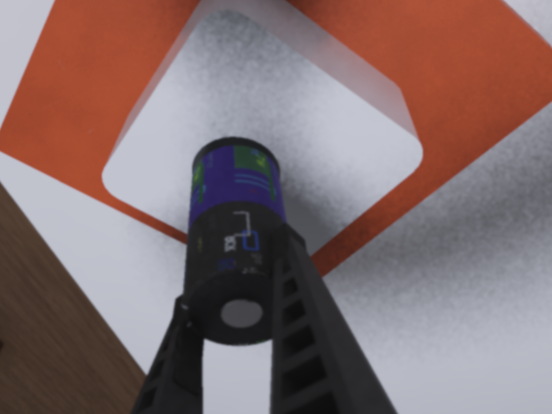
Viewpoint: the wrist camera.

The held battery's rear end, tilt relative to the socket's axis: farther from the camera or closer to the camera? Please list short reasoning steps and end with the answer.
Tip at [235, 182]
50 mm back along its center line: [240, 281]
If it were straight, that would be at [223, 288]
The difference has a component of 7.9 px closer to the camera
At about 2.15 px/mm, that's 7.9 / 2.15 = 3.7 mm
Its rear end leans asin(3.7 / 50) = 4° that way, so its tip points farther from the camera
Answer: closer

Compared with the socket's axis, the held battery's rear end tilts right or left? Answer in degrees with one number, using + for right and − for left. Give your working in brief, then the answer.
Tip at [235, 182]
50 mm back along its center line: [240, 281]
If it were straight, that would be at [223, 288]
The difference has a component of 15.9 px right
At about 3.37 px/mm, that's 15.9 / 3.37 = 4.7 mm
Its rear end leans asin(4.7 / 50) = 5° that way, so its tip points left
Answer: +5
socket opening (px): [235, 173]
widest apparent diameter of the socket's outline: 89 px
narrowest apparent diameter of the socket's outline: 70 px
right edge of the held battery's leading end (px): [278, 185]
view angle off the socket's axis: 38 deg
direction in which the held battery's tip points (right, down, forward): [-0.04, -0.61, 0.79]
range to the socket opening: 18.8 cm
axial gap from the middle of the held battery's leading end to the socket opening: 5.0 mm
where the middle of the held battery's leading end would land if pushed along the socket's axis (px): [236, 174]
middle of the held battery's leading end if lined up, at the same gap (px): [234, 182]
